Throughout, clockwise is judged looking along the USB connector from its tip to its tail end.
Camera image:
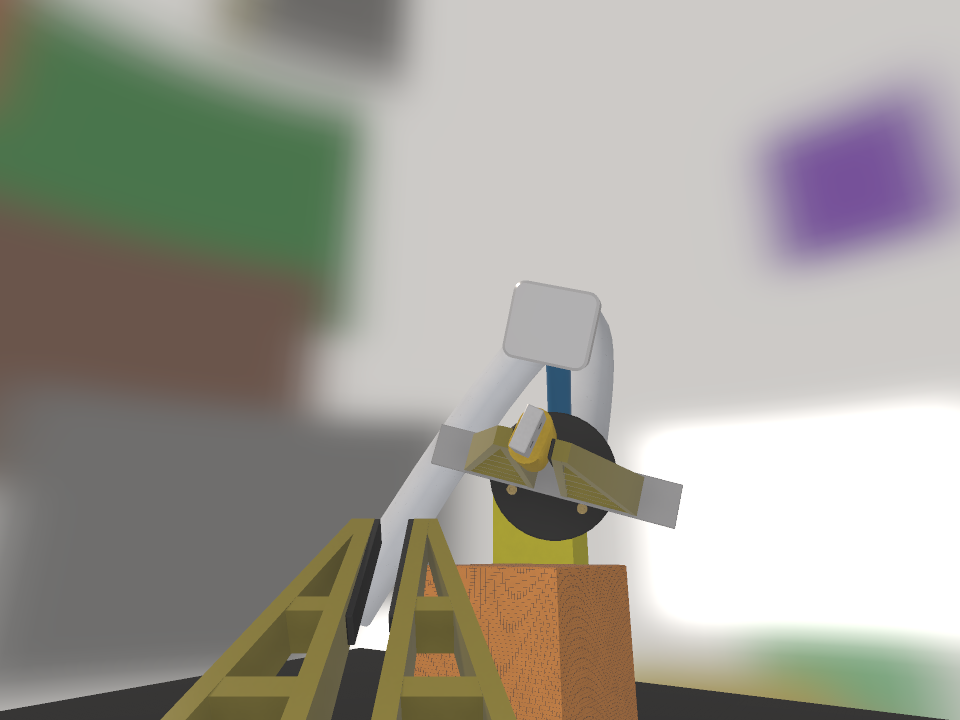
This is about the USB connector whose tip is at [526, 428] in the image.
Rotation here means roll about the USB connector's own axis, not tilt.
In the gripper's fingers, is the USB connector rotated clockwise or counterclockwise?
clockwise
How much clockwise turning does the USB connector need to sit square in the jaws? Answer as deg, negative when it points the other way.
-11
